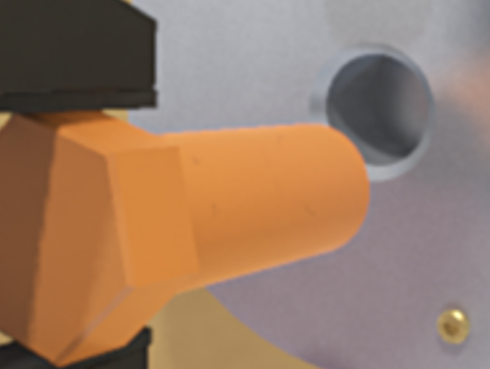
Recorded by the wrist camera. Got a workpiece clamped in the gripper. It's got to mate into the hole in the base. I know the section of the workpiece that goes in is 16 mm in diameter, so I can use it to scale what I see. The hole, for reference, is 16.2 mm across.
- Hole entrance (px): [370, 111]
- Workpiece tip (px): [312, 188]
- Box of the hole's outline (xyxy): [320, 54, 423, 168]
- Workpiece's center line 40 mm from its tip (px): [84, 227]
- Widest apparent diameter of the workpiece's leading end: 129 px
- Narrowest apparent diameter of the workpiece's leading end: 110 px
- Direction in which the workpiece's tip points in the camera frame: [0.44, -0.01, 0.90]
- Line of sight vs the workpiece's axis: 32°
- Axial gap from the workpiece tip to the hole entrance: 20 mm
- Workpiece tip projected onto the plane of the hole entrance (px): [382, 162]
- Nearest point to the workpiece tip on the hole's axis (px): [299, 130]
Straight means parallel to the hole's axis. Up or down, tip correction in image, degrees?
Up 5°
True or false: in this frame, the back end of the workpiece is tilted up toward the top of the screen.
True
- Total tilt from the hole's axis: 5°
